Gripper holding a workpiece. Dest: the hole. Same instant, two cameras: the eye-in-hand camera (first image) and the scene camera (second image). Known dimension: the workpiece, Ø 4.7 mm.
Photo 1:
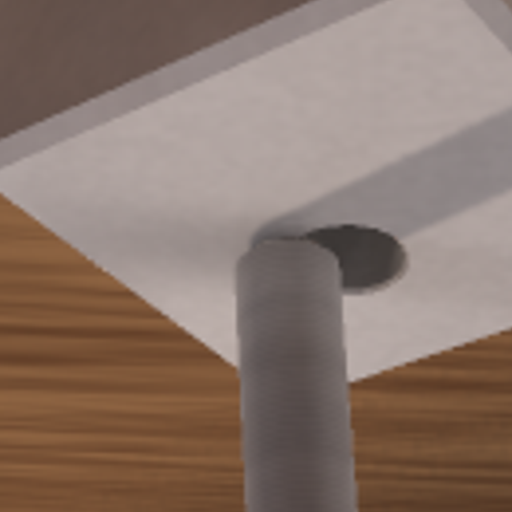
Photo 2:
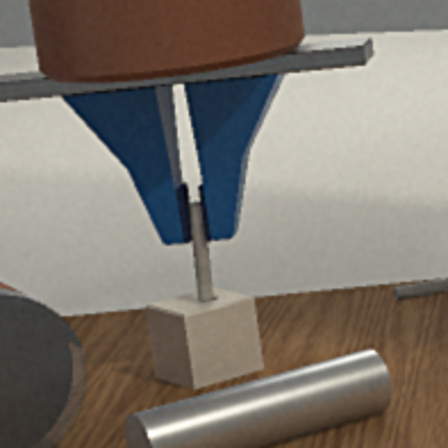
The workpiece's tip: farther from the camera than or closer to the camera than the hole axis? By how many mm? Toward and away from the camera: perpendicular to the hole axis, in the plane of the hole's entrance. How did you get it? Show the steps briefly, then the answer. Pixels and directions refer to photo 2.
Photo 2: tip at [206, 300], hole at [209, 299]
Photo 1: tip at [286, 258], hole at [346, 261]
Let g be the gap along the axis, d the offset away from photo 2's camera, and s the offset to the right in photo 2
s ≈ -0.9 mm
In photo 2 it looks -0.3 mm out along the axis: 0.97 g + 0.23 d = -0.3
In photo 1 it looks -2.7 mm across the axis (right is positive): 1.0 d + 0.08 s = -2.7
Solving: g = 0.3 mm, d = -2.6 mm
Final answer: 2.6 mm closer

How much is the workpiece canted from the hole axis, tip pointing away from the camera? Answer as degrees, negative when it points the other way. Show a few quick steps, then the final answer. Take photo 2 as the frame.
If it were straight, the workpiece would be seen about 77° from end-on
It's seen about 80° from end-on
Its tail end leans 80 - 77 = 3° farther from the camera, so its tip points closer to the camera
Final answer: -3

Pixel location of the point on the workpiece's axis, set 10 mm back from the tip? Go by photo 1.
[298, 458]

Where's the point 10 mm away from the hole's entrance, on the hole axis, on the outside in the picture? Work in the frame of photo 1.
[348, 456]

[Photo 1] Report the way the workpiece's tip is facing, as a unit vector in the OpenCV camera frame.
[-0.06, -0.89, 0.45]

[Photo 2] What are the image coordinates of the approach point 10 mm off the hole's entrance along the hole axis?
[204, 267]

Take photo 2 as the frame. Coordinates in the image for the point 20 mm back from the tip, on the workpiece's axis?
[199, 236]

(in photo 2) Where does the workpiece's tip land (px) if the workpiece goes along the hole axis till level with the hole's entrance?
[206, 301]

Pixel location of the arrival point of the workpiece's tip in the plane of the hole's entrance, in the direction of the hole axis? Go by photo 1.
[286, 253]
